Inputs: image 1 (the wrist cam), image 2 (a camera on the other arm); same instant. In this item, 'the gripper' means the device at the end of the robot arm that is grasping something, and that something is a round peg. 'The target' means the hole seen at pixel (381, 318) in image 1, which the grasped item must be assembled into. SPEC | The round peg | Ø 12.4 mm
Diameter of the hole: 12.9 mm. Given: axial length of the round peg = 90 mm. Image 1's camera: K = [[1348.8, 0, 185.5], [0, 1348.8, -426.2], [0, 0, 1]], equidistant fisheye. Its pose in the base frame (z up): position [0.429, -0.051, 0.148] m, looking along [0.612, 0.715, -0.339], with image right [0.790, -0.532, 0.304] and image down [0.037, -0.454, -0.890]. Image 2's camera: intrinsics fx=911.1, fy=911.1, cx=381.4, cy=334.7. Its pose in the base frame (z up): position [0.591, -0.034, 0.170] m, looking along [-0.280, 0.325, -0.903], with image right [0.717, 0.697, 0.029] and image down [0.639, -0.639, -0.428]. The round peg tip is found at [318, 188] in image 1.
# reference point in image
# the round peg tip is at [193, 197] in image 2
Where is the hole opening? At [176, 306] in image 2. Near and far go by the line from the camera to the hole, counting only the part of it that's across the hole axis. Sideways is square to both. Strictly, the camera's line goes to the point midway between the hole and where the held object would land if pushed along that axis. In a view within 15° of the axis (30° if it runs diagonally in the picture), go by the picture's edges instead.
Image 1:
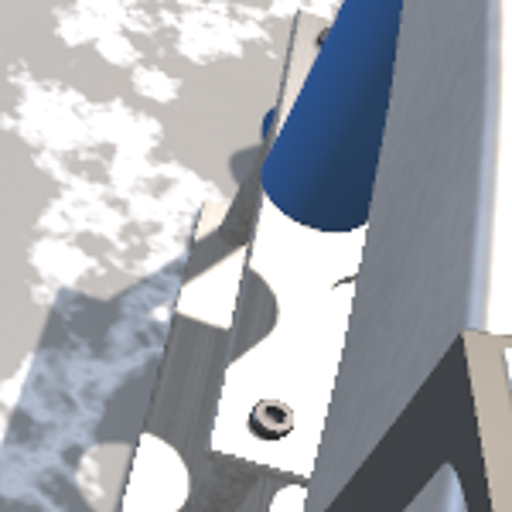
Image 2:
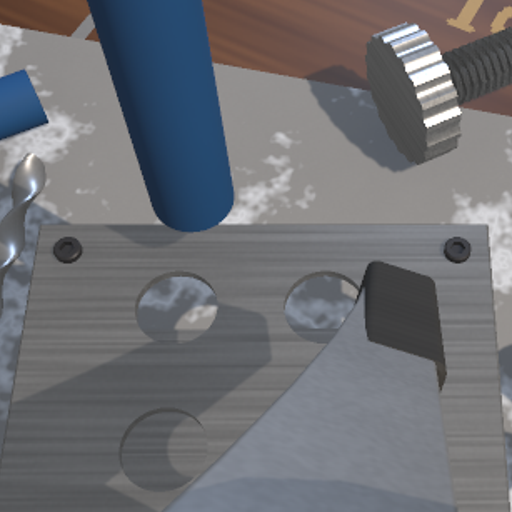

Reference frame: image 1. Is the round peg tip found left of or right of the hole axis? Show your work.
Lower end at [318, 188], hole at [381, 318]
Gap along the axis ≈ 12.1 mm
Pushed straight in, it lands at [277, 260]
Its miss has a component of 119.0 px left
Scale that way ≈ 9.27 px/mm
Offset = 119.0 / 9.27 = 12.8 mm
=> Left

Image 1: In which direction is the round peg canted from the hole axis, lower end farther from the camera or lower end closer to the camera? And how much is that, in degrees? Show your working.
If it were straight, the round peg would be seen about 48° from end-on
It's seen about 49° from end-on
Its back end leans 49 - 48 = 1° farther from the camera, so its lower end points closer to the camera
=> Closer, 1°

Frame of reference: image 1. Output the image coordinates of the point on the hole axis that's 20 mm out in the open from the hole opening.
[460, 198]

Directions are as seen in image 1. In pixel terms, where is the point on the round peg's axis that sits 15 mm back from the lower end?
[374, 84]

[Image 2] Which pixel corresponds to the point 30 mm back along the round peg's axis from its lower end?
[159, 56]

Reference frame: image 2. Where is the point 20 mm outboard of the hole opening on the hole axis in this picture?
[150, 240]

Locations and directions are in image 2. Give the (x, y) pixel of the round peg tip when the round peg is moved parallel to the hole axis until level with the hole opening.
[204, 239]
